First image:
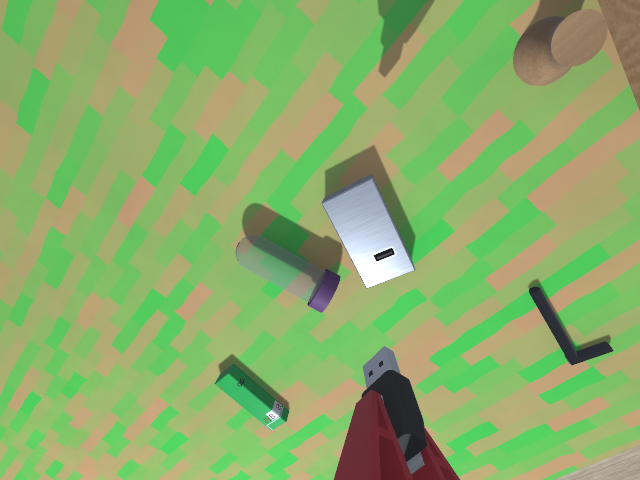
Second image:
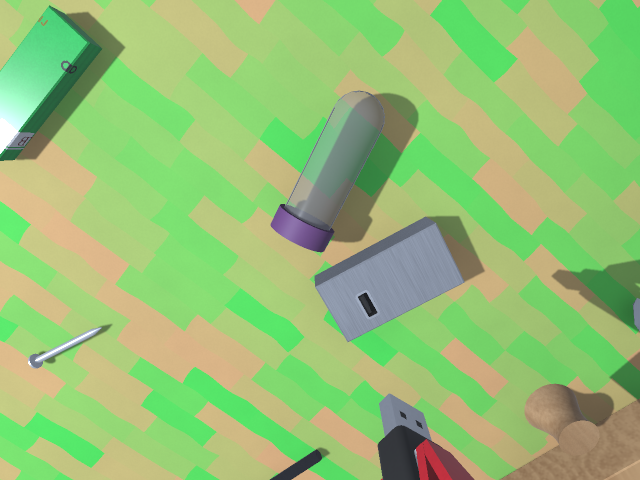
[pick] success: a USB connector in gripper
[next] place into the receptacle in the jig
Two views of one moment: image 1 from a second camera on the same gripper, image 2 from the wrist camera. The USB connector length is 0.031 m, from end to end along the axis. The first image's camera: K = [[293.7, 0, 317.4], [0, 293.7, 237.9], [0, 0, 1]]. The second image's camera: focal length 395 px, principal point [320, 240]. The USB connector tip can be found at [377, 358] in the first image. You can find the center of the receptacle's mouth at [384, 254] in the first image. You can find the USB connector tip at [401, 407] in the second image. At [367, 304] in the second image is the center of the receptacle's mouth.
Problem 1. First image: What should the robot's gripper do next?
Swing the USB connector's tail end 8.2° left and 3.1° toward the camera, pivoting on its tip. Turn it 25.6° clockwise, as seen from its tail end. Move the USB connector 7 mm right and 3 mm toward the camera. Then guide it straight in.
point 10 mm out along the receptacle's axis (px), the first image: [385, 261]
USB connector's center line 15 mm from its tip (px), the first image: [386, 395]
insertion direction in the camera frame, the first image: [0.15, -0.35, 0.93]
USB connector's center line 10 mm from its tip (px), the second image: [408, 439]
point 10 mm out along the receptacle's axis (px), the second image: [370, 313]
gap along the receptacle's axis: 86 mm
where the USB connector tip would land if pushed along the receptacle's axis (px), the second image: [360, 291]
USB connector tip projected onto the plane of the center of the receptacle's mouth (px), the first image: [372, 259]
